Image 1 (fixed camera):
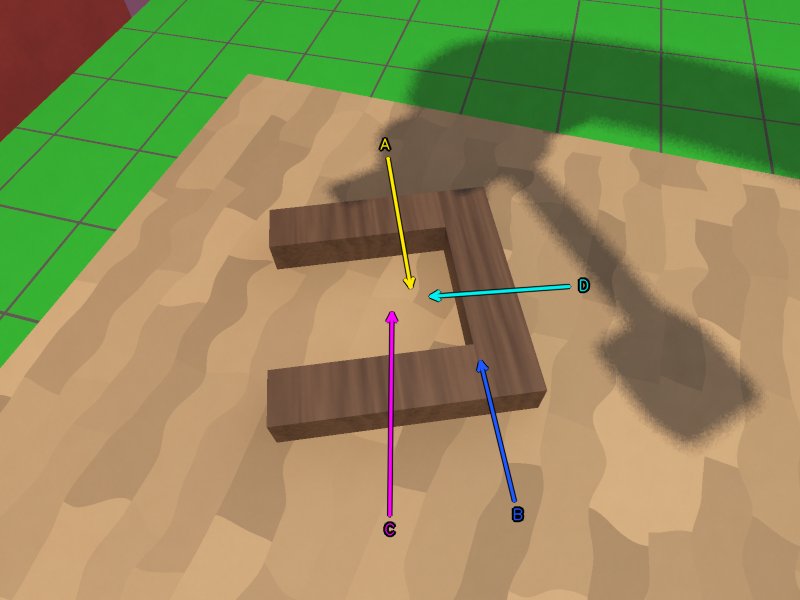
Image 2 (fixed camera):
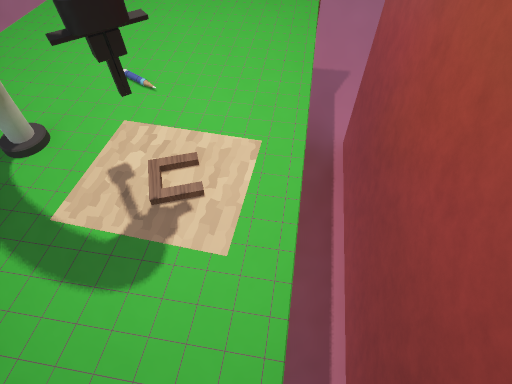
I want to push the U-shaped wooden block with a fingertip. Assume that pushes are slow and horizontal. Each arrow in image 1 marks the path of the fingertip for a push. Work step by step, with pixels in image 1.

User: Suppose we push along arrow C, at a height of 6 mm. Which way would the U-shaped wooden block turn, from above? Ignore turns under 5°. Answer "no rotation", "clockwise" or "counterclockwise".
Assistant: Center of mass: (413, 297)
Path: (389, 515) to (391, 313)
Looking along the push, its line passes 9 mm left of the center of mass.
Pushing on the left turns it clockwise.
Answer: clockwise
